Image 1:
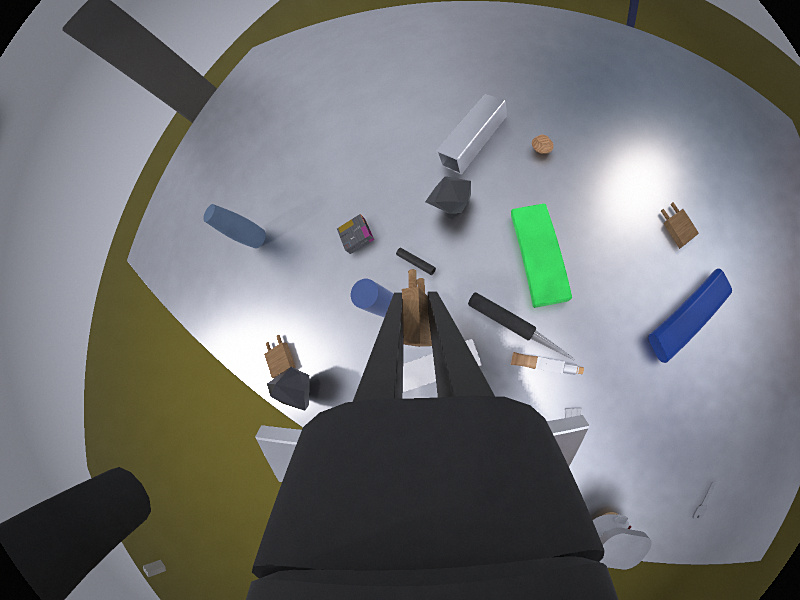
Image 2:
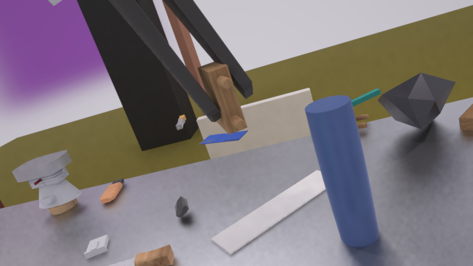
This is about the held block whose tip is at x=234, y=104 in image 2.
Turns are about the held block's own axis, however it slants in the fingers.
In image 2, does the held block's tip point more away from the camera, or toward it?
Toward
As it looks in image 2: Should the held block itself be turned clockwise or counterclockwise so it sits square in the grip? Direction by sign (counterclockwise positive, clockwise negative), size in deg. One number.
16
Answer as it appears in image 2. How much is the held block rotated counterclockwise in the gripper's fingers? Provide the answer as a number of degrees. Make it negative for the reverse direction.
-16
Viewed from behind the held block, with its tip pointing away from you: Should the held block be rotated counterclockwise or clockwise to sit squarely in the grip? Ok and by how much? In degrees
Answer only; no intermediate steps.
Clockwise, 16°
